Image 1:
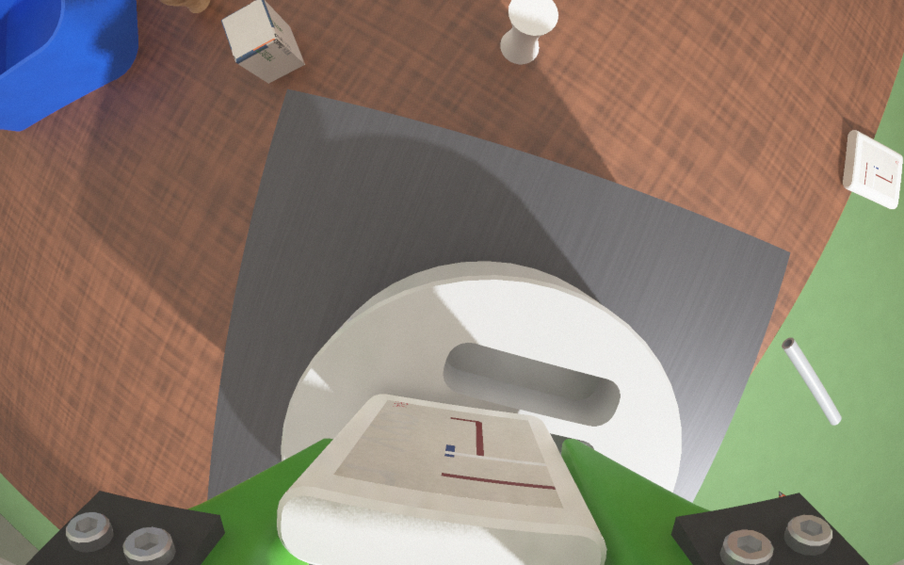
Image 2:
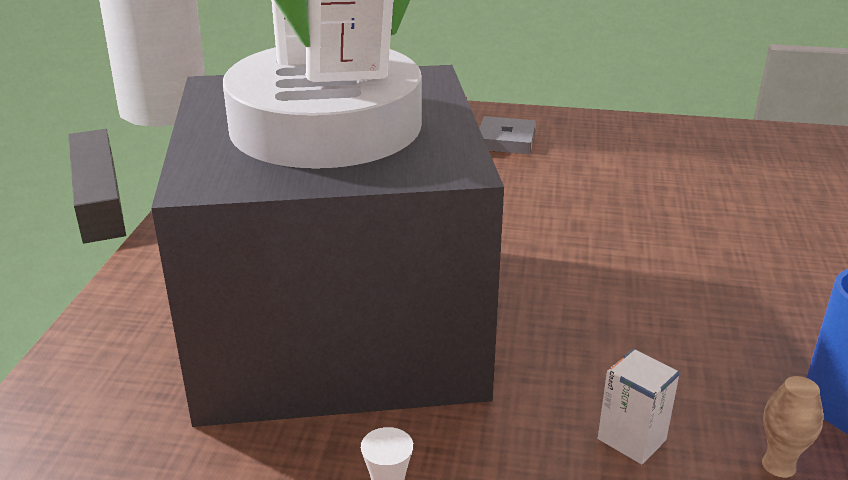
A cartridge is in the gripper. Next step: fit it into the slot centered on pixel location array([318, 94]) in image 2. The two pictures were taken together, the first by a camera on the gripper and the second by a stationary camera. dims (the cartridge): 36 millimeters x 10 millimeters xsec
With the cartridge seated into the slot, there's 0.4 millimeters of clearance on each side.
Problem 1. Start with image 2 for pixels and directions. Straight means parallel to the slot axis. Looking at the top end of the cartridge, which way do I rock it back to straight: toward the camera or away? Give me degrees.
Away from the camera, 8°
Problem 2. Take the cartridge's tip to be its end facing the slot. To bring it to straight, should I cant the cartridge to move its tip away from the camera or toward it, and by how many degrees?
Tip toward the camera, 8°
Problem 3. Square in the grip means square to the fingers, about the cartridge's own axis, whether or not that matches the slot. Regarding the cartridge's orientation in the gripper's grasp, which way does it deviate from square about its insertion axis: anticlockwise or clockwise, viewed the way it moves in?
Clockwise
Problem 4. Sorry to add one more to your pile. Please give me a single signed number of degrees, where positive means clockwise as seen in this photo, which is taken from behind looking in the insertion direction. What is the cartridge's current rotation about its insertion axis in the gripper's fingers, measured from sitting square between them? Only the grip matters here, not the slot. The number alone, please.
8
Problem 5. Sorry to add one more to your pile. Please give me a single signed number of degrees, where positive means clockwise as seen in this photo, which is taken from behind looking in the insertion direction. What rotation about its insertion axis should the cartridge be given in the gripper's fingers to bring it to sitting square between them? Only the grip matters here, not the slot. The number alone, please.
-8
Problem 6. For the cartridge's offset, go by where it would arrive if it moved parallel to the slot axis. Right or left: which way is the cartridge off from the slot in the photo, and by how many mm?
Right, 12.8 mm
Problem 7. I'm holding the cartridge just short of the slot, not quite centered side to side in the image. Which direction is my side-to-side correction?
Leftward.
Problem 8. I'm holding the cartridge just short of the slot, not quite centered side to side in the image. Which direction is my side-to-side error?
Rightward.
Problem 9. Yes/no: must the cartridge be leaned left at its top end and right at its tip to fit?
yes
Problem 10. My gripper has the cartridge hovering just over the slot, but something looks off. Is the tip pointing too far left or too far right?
Too far left.
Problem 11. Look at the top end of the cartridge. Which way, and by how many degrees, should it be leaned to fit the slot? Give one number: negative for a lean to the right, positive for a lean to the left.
+4°
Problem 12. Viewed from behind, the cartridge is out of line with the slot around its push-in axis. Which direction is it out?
Counterclockwise
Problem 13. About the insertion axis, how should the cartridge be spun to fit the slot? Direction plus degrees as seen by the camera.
CW 8°
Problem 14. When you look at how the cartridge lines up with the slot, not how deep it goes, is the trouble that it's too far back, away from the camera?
Yes
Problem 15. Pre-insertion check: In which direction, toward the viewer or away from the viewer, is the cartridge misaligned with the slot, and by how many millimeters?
Away from the viewer, 11.8 mm
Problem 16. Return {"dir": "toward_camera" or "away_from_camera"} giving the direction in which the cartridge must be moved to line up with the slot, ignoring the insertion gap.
{"dir": "toward_camera"}
